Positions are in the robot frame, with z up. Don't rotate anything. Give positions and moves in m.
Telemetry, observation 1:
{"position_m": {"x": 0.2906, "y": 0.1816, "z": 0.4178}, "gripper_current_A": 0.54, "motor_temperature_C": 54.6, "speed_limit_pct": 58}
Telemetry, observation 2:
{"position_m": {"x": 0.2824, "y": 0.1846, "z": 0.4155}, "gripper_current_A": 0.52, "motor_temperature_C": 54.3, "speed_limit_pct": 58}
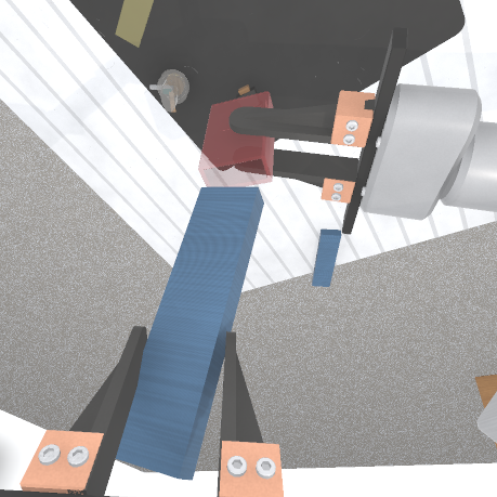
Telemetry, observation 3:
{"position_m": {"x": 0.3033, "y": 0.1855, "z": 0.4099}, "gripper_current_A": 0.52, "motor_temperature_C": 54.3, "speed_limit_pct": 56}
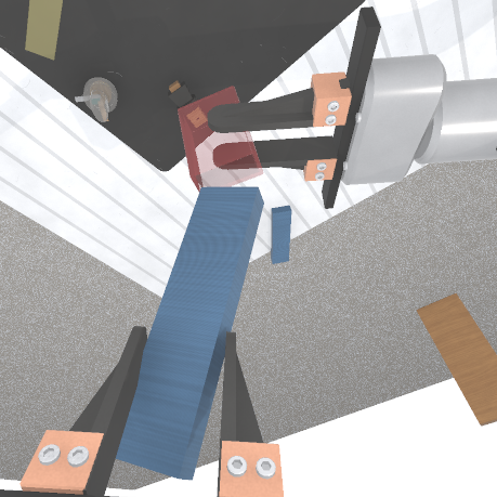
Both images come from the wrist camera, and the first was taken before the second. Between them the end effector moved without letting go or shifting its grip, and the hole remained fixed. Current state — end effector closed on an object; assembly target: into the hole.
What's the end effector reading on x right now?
0.3033
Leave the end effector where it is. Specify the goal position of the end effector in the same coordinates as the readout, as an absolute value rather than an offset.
{"x": 0.3033, "y": 0.1855, "z": 0.4099}
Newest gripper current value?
0.52 A
